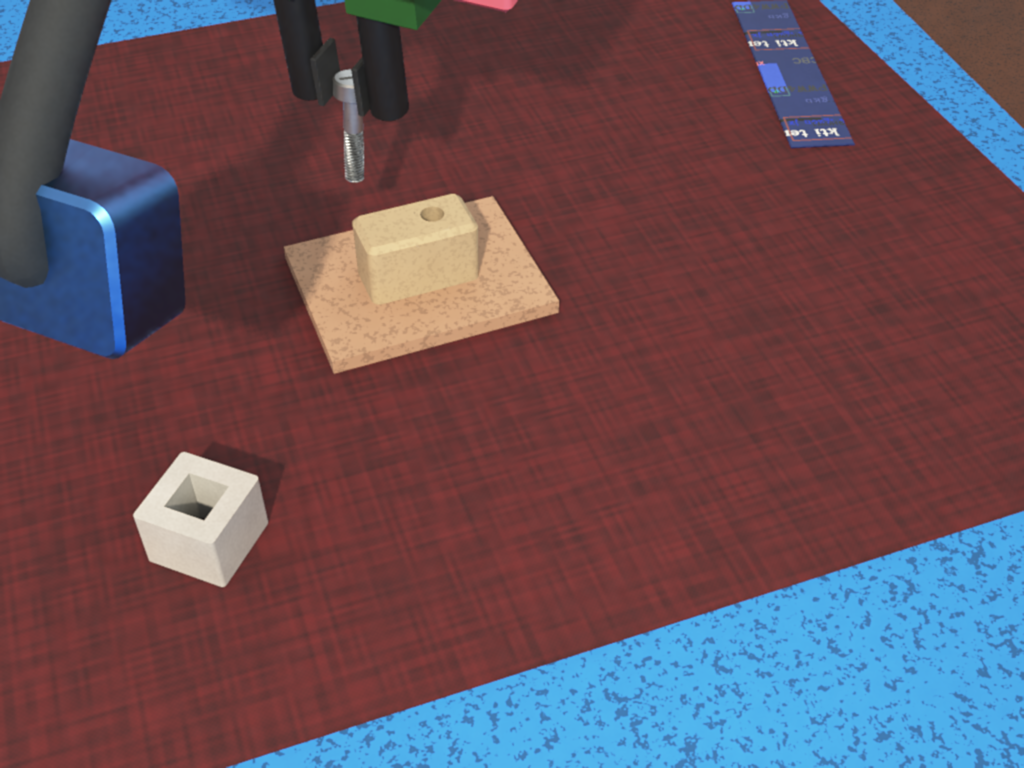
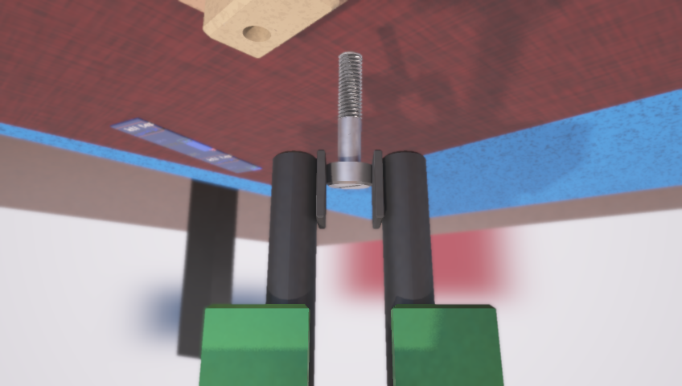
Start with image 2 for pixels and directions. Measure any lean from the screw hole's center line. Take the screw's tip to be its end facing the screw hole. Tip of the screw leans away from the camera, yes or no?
No
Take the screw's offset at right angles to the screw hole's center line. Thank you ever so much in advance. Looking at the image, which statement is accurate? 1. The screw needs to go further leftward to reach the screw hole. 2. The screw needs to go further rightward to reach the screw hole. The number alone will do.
1
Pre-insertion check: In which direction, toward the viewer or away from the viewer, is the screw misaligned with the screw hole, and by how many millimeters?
Toward the viewer, 5.4 mm
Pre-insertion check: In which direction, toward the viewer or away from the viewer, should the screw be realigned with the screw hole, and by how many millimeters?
Away from the viewer, 5.4 mm
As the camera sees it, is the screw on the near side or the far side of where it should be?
the near side
